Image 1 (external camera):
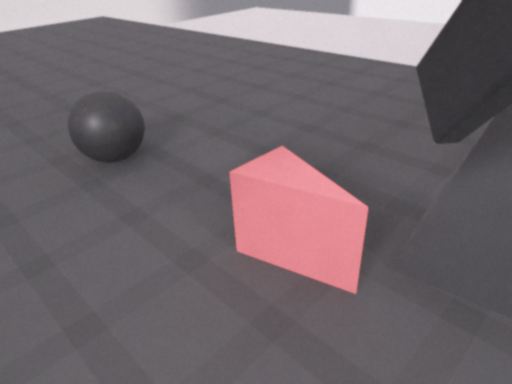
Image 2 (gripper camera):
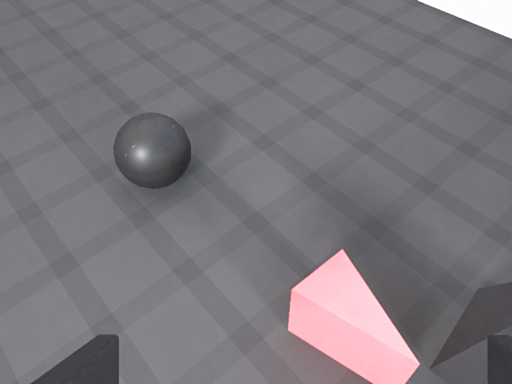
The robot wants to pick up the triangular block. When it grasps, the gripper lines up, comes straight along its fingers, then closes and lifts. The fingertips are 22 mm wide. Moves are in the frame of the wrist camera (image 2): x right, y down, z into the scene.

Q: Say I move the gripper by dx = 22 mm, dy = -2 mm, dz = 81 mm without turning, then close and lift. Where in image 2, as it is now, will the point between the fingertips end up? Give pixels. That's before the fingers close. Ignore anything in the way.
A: (330, 296)

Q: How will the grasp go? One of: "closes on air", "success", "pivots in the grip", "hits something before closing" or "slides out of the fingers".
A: success
